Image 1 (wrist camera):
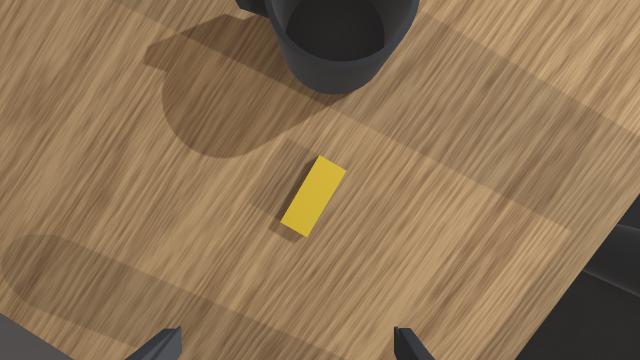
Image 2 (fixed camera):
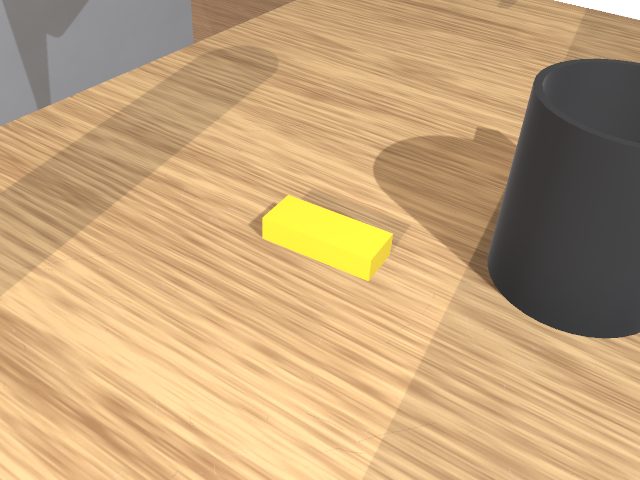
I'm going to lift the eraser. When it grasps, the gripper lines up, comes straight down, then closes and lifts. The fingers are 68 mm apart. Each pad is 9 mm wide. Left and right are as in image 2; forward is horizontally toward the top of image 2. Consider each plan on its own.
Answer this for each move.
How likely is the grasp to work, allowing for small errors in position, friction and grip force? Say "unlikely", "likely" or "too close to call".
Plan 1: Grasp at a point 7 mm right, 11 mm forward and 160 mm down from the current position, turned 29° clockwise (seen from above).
likely
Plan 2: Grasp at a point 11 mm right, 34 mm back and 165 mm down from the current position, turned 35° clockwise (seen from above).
unlikely
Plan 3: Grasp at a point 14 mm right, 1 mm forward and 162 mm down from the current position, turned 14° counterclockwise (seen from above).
likely
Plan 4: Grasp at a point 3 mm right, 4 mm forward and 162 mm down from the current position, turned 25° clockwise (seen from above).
likely
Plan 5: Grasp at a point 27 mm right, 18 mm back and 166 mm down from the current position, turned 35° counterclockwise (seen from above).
unlikely
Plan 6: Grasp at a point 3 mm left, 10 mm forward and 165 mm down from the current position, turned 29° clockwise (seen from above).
unlikely
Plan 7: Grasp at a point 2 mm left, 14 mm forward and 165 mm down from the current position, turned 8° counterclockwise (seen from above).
unlikely
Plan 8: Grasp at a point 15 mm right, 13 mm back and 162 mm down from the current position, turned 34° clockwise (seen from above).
likely
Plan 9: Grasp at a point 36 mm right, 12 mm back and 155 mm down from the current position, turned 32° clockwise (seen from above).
too close to call
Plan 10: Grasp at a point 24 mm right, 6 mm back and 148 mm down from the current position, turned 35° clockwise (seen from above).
unlikely
